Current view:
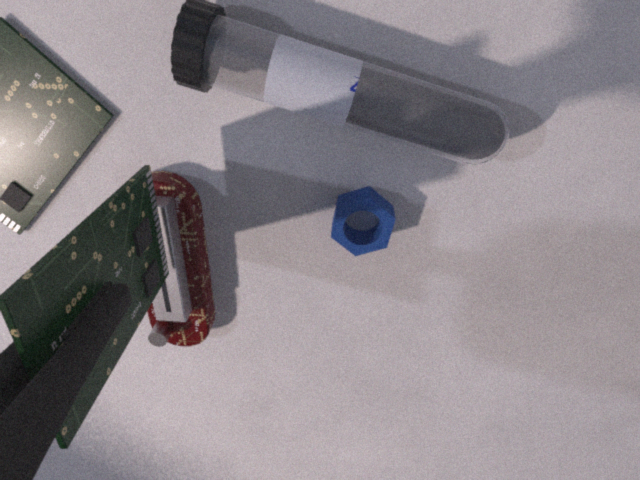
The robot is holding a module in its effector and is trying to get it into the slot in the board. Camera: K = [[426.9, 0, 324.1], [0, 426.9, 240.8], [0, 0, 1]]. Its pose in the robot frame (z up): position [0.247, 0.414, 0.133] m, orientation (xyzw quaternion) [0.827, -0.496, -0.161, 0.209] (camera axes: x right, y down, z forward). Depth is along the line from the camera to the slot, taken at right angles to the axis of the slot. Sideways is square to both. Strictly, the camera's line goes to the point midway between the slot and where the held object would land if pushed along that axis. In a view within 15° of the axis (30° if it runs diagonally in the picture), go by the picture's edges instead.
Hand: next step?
Tilt the module's tail end 3° away from the camera, pivoting on its leading end. Shift the module 9.2 mm right and 16.4 mm away from the camera. Then push it straight in.
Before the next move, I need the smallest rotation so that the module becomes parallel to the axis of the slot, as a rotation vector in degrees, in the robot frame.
[-2, -2, 0]
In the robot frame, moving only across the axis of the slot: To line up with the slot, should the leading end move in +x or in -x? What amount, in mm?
-x, 18.0 mm
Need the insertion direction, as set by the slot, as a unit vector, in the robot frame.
[0.00, 0.00, -1.00]
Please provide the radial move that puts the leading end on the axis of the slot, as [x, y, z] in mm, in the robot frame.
[-18.0, -5.3, 0.0]
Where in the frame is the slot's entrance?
(160, 268)
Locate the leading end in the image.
(158, 222)
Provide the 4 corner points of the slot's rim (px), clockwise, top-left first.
(147, 218), (153, 218), (171, 312), (166, 312)
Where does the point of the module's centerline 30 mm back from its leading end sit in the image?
(116, 276)
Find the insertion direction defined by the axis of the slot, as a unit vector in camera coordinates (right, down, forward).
[0.06, -0.51, 0.86]
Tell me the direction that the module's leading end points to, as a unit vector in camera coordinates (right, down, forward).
[0.01, -0.49, 0.87]
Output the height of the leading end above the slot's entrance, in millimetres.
1.5 mm
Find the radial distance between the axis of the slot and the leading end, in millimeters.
18.8 mm
